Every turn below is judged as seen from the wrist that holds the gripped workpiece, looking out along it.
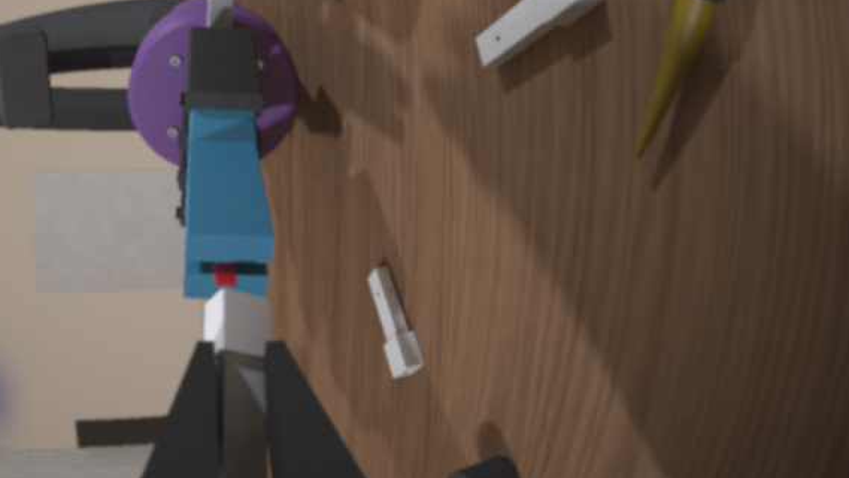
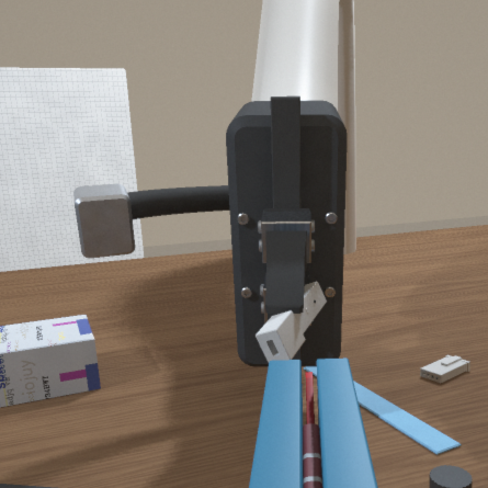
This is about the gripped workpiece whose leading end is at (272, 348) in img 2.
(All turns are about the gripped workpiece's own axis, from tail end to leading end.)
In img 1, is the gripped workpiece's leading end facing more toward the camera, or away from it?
Away

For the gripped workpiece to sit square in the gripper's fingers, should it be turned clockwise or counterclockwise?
Counterclockwise

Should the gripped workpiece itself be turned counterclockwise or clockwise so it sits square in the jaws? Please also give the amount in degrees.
Counterclockwise, 25 degrees
